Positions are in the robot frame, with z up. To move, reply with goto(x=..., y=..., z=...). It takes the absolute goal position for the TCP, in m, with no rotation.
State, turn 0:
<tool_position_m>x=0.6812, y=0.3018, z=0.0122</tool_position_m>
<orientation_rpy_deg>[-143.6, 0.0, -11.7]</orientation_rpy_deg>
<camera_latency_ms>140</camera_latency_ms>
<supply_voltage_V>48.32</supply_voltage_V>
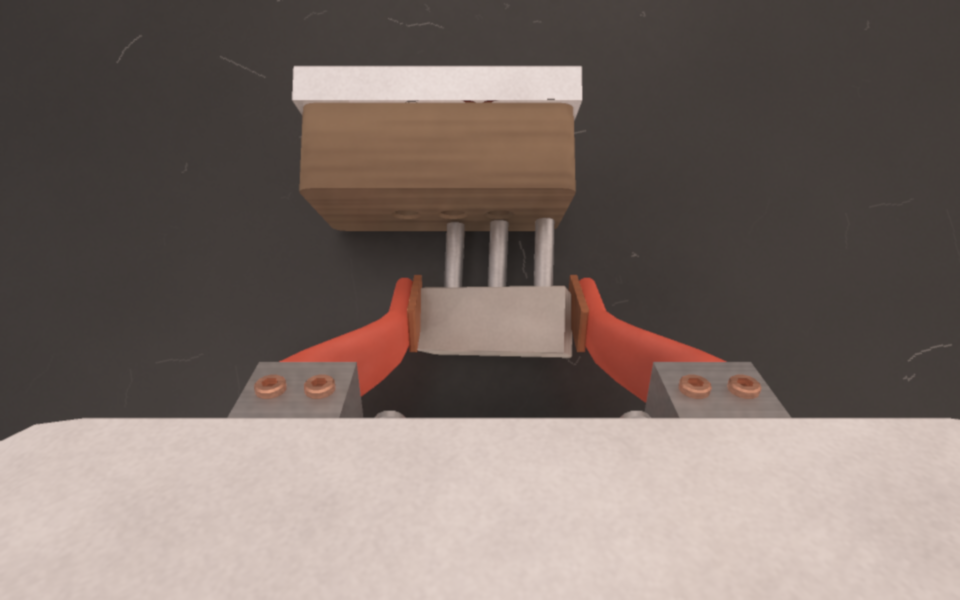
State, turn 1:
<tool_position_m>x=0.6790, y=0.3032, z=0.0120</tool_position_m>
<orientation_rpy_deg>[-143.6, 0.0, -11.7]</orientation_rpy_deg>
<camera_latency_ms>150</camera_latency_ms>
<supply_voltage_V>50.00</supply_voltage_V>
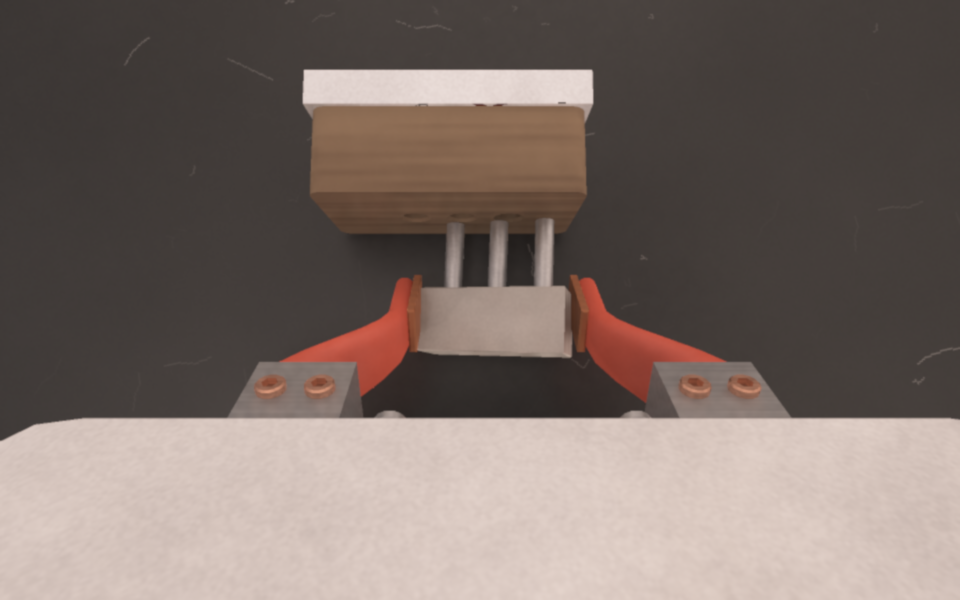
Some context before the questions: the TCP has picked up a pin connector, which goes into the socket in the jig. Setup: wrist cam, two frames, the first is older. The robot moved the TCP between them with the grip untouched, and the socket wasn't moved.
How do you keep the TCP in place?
goto(x=0.6790, y=0.3032, z=0.0120)

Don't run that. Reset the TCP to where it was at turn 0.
goto(x=0.6812, y=0.3018, z=0.0122)

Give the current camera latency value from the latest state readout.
150 ms
